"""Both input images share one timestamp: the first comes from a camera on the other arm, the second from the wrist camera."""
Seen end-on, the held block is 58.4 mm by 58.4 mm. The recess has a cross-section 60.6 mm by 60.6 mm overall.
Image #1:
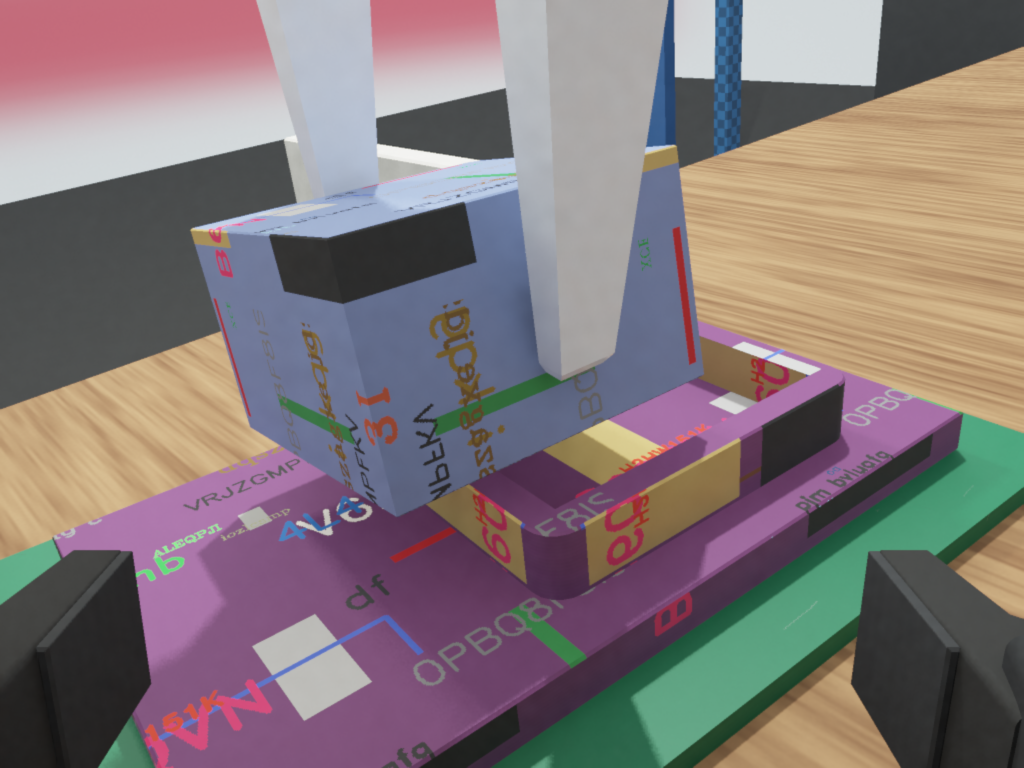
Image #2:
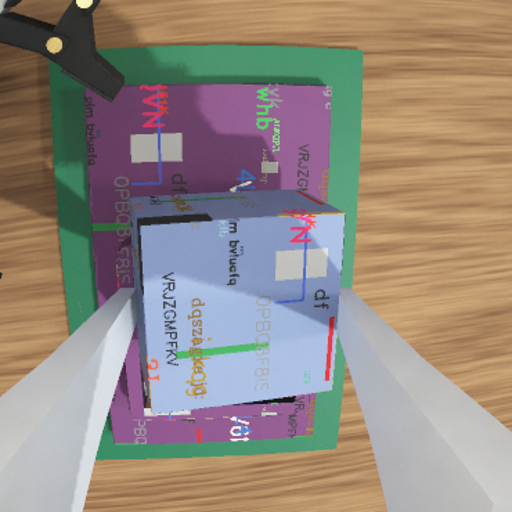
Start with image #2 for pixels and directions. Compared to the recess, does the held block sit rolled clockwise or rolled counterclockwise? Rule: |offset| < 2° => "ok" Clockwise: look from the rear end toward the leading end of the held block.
ok
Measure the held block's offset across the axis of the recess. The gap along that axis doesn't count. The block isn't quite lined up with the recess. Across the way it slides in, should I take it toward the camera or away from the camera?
away
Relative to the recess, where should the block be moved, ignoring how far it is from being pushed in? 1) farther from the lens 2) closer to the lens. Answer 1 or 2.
1
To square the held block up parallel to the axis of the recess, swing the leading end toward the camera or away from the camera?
Away
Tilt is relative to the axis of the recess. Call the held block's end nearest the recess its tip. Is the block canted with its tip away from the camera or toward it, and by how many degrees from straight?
Tip toward the camera, 1.9°
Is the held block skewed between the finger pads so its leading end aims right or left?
Left
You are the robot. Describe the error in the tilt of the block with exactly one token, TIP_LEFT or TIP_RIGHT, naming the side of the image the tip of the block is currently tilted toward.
TIP_LEFT
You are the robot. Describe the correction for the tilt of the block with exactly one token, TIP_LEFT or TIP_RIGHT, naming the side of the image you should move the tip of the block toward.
TIP_RIGHT
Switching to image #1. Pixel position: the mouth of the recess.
[577, 379]
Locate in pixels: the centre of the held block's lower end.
[464, 403]
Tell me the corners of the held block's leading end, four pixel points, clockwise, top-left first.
[250, 428], [504, 334], [704, 375], [397, 518]
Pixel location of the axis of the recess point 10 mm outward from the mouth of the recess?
[574, 332]
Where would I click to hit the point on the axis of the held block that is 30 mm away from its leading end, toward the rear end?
[427, 234]
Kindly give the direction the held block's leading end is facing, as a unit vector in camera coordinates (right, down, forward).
[0.18, 0.93, 0.32]
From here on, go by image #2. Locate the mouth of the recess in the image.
[219, 336]
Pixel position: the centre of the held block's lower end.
[218, 275]
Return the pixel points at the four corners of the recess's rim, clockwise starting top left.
[132, 261], [302, 257], [295, 402], [143, 408]
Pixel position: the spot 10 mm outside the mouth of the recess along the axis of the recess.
[220, 348]
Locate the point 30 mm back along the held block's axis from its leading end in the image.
[239, 307]
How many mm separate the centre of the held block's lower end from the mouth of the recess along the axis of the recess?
5 mm
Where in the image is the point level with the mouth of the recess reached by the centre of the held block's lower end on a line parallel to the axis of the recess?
[217, 270]
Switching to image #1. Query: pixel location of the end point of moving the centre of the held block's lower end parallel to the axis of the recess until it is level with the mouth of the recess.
[467, 429]
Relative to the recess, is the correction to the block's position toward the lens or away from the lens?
Away from the lens
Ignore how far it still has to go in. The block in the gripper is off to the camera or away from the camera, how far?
To the camera, 15 mm.
